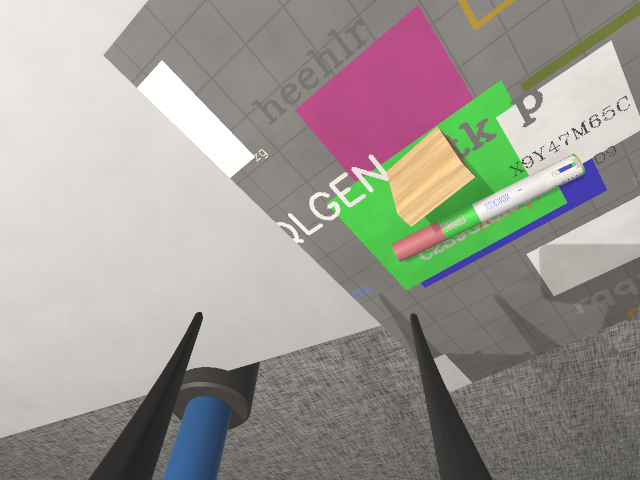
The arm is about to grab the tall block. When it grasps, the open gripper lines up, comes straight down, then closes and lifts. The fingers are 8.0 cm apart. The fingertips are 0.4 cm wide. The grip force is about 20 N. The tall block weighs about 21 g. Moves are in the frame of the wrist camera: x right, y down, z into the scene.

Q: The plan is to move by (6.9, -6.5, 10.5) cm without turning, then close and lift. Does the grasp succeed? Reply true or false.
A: true
